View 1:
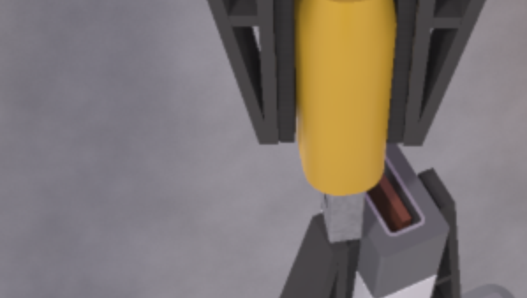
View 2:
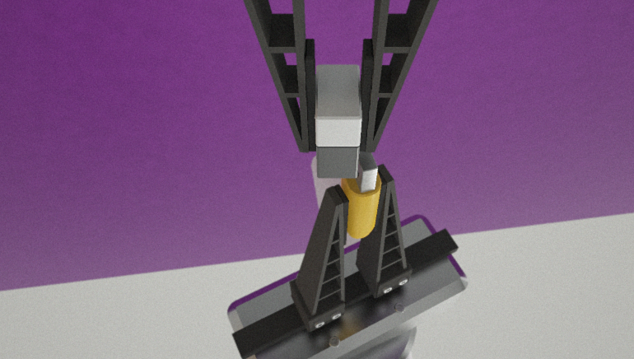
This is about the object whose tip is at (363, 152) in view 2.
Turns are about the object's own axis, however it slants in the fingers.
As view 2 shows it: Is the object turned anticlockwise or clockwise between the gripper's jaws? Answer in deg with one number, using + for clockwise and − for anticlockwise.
11
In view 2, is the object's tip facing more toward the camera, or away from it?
toward
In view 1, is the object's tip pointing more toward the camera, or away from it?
away
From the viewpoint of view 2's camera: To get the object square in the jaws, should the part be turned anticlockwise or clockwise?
anticlockwise
